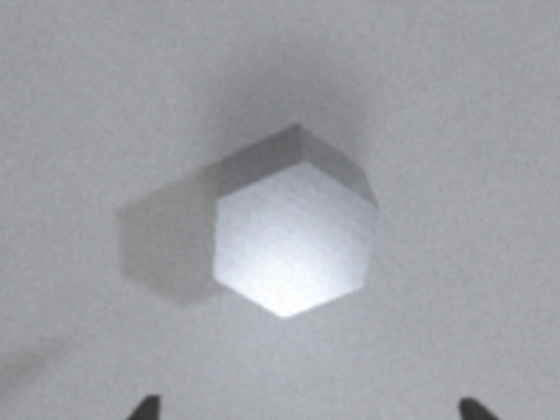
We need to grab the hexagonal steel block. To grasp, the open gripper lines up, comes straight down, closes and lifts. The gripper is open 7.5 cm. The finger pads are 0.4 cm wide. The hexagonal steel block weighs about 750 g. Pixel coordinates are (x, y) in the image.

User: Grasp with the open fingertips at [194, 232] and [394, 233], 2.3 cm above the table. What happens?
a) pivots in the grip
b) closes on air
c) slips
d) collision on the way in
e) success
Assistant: e
